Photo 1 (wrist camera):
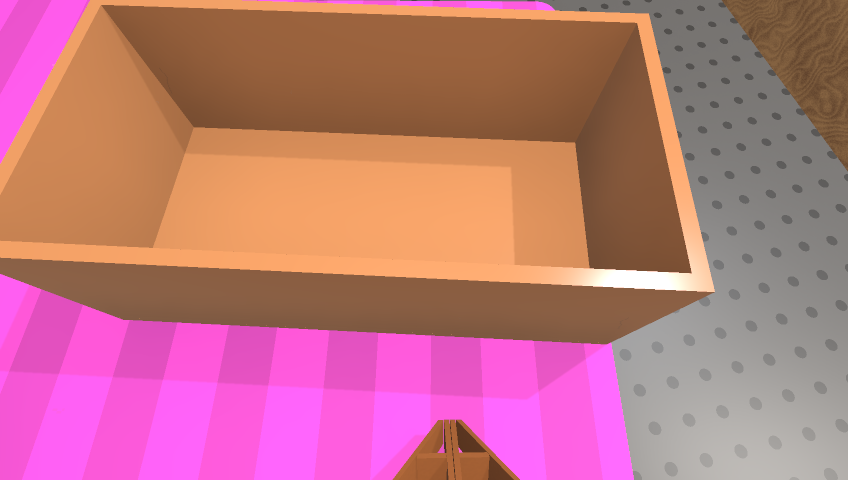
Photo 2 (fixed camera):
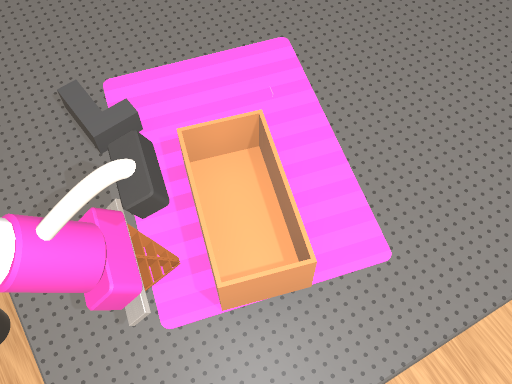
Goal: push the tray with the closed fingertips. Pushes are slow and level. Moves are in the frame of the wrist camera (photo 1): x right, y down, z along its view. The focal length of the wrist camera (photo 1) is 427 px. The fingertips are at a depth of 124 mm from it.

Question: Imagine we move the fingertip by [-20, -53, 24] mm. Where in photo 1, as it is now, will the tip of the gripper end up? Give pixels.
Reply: [389, 248]

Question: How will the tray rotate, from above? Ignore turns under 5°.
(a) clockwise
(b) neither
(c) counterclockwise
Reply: b

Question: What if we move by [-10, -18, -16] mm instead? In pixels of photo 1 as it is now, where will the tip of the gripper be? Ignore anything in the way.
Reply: [413, 389]

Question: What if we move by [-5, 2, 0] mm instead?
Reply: [432, 439]
